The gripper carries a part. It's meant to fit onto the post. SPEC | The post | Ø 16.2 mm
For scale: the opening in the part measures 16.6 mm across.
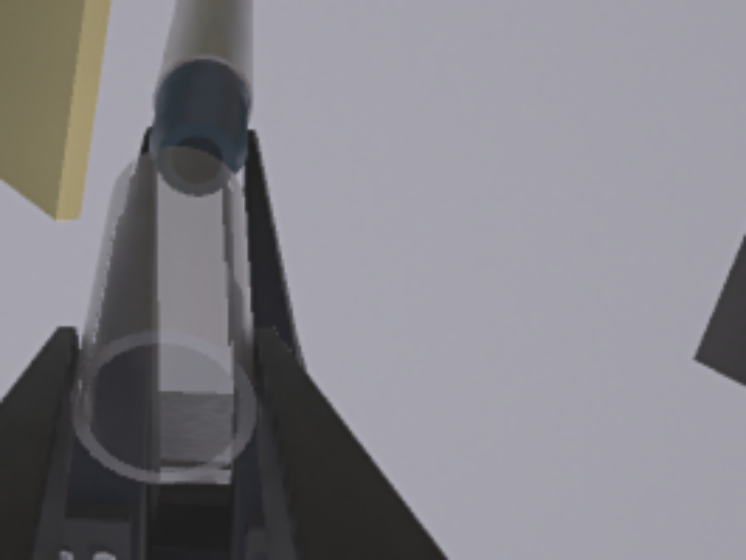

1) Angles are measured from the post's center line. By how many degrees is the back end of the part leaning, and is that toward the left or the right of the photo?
2°, toward the right.
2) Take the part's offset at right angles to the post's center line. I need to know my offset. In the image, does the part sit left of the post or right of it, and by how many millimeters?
Left of it, 1.9 mm
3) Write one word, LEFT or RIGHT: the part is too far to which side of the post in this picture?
LEFT
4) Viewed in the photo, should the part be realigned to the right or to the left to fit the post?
Right
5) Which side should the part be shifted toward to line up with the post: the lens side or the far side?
the lens side
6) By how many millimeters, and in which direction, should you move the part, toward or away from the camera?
0.9 mm toward the camera
